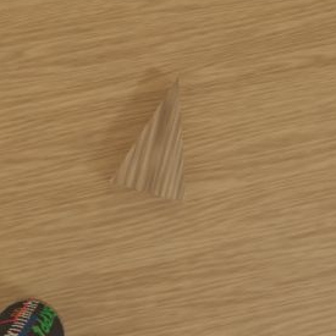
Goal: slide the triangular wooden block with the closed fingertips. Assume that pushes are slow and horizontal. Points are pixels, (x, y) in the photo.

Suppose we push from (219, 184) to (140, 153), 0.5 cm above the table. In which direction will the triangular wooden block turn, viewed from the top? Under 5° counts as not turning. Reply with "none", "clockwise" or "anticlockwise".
clockwise
